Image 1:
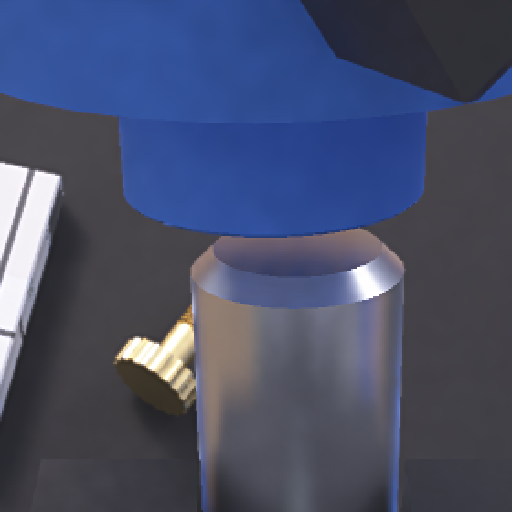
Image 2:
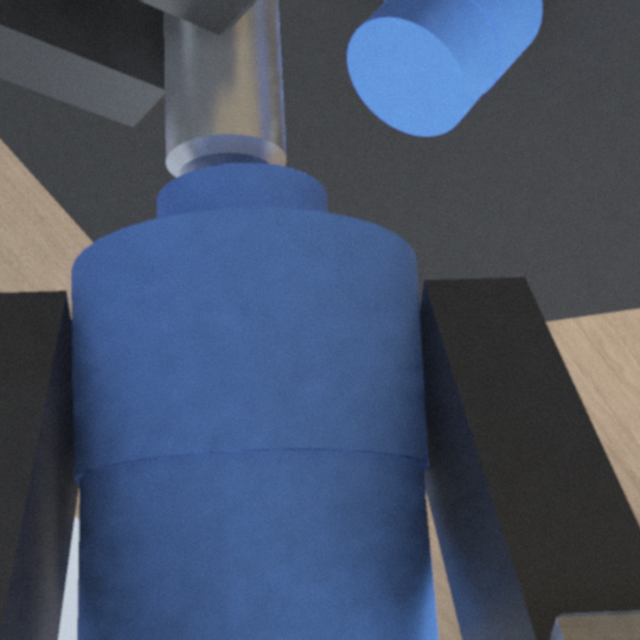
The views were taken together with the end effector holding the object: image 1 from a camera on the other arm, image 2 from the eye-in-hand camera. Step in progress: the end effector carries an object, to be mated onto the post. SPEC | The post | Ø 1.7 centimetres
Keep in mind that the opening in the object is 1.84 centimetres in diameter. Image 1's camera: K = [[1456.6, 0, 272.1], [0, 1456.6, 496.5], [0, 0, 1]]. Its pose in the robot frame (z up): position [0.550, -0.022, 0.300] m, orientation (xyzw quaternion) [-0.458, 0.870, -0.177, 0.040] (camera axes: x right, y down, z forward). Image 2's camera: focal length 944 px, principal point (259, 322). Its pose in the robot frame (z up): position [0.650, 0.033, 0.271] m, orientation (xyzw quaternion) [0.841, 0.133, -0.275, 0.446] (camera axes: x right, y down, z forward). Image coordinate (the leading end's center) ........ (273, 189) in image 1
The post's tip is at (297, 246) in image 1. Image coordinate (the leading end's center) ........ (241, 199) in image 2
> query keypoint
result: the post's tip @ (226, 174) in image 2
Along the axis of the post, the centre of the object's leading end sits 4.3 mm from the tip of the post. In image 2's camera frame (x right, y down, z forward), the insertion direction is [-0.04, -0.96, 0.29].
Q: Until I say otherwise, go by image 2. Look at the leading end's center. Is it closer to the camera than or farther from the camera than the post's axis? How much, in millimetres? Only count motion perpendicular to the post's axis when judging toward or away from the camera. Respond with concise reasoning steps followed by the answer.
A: Image 2: leading end at (241, 199), post at (226, 174)
Image 1: leading end at (273, 189), post at (297, 246)
Let g be the gap along the axis, d the offset away from image 2's camera, and s the offset to the right in image 2
s ≈ 2.0 mm
In image 2 it looks 3.5 mm out along the axis: 0.9 g + 0.43 d = 3.5
In image 1 it looks -1.8 mm across the axis (right is positive): 0.86 d - 0.51 s = -1.8
Solving: g = 4.3 mm, d = -0.9 mm
Answer: 0.9 mm closer
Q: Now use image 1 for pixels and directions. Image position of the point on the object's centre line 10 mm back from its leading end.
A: (271, 59)
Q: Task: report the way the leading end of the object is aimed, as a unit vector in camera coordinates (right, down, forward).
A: [0.02, 0.87, 0.49]
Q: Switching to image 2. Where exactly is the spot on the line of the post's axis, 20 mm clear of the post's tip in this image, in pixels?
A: (231, 309)
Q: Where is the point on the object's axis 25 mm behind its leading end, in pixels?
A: (248, 375)
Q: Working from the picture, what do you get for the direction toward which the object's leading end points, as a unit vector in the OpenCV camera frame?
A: [-0.04, -0.96, 0.29]
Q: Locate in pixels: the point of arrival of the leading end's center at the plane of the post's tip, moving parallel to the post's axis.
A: (240, 171)
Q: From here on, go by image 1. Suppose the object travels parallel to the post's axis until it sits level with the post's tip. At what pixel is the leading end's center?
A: (274, 241)
